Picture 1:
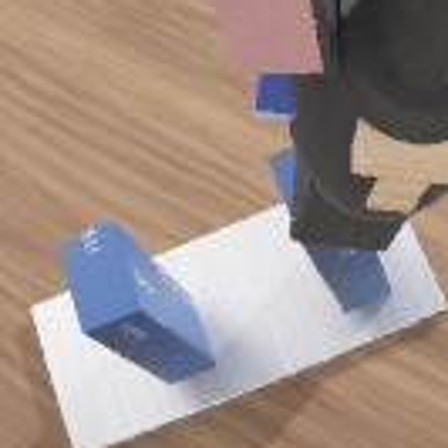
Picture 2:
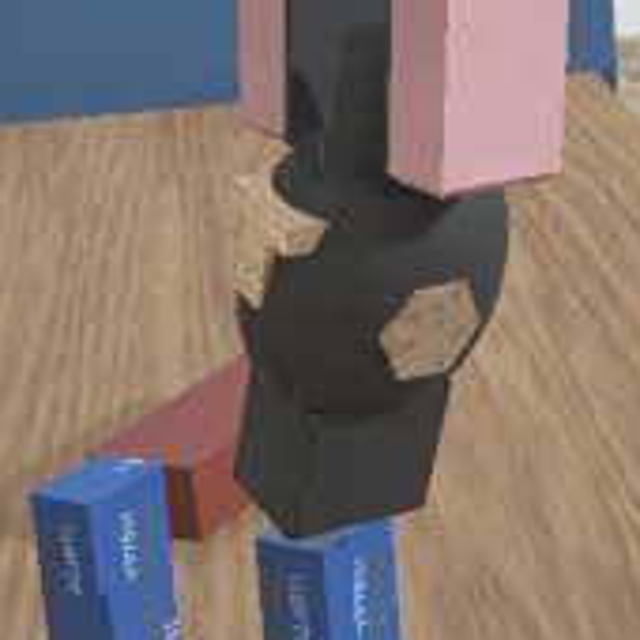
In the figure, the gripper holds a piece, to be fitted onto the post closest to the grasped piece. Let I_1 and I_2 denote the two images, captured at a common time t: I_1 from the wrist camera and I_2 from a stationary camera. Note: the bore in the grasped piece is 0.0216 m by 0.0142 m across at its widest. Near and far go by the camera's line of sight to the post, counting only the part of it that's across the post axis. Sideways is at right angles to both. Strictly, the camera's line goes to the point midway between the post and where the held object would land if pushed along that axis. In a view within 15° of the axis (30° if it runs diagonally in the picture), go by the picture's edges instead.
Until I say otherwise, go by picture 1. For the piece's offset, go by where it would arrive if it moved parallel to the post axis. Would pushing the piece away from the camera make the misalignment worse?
No

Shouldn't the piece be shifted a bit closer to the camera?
No

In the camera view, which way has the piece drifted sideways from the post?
To the right

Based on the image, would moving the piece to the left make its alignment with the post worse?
No

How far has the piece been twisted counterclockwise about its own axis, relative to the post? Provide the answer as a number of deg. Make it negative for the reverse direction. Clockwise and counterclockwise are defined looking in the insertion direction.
-24

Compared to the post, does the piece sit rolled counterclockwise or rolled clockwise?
clockwise

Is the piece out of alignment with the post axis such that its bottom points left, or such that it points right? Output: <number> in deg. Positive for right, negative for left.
-19

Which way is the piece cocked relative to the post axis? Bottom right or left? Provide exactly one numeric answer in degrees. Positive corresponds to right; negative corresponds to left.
-19

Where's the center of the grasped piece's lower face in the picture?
(341, 184)

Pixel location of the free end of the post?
(313, 186)

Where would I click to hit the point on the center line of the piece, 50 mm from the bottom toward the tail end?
(403, 56)

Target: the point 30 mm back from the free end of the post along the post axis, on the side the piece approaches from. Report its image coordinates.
(285, 127)

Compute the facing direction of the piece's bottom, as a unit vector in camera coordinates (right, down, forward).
[-0.25, 0.49, 0.84]

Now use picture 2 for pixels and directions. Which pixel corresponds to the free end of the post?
(323, 521)

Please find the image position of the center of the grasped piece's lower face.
(328, 491)

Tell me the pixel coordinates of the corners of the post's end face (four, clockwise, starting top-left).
(254, 538), (324, 493), (391, 505), (323, 552)

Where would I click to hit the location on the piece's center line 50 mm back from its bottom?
(380, 225)

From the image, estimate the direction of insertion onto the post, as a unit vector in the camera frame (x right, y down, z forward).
[0.08, 0.96, 0.27]

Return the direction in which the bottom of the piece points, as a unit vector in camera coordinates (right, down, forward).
[-0.14, 0.86, 0.50]

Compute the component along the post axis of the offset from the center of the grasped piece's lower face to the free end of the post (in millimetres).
8.4 mm

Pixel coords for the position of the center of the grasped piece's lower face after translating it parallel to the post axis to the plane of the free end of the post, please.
(332, 539)

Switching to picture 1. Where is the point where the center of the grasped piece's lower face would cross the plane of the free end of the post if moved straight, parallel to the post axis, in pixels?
(347, 199)
